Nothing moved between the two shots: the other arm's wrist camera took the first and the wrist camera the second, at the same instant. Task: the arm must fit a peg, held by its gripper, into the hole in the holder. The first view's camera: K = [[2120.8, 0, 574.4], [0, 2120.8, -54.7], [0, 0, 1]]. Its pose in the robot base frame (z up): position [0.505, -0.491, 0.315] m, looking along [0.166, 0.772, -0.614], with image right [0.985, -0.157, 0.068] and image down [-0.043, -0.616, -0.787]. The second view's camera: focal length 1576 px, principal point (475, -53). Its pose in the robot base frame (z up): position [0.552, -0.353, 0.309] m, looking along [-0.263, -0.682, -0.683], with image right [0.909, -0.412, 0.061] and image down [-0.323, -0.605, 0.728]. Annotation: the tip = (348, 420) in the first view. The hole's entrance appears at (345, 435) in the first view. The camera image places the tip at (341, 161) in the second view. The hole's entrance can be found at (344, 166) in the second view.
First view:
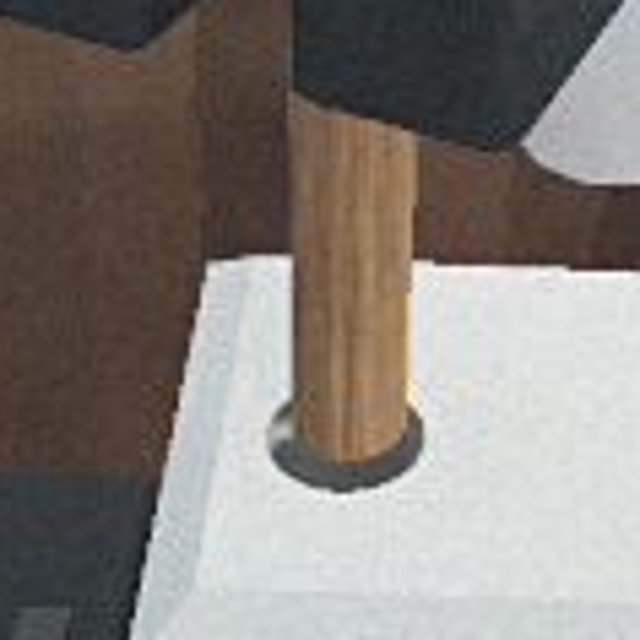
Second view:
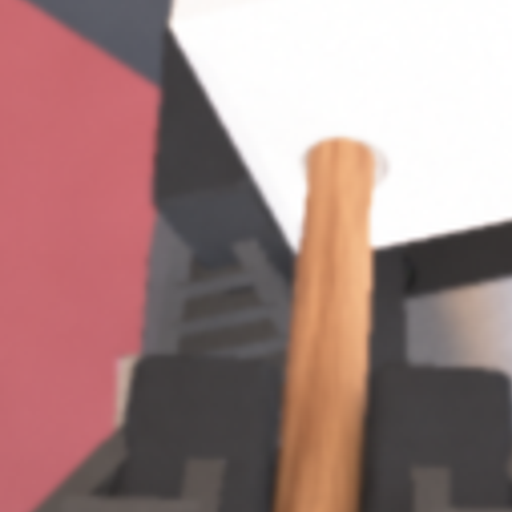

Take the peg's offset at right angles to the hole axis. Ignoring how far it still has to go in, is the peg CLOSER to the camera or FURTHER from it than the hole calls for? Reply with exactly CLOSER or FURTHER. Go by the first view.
FURTHER

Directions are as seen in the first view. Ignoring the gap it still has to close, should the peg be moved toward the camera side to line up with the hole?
Yes

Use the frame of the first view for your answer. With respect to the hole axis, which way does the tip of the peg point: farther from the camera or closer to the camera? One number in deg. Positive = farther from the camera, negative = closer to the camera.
0
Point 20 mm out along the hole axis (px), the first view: (353, 24)
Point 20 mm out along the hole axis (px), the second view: (329, 408)
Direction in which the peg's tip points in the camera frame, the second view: [-0.01, -0.62, 0.78]
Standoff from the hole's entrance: 0.2 mm
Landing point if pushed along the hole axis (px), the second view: (341, 159)
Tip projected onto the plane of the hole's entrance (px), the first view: (348, 423)

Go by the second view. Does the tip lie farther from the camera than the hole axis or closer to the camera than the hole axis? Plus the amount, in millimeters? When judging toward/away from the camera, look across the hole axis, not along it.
Closer, 0.7 mm

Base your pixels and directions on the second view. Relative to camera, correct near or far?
Far
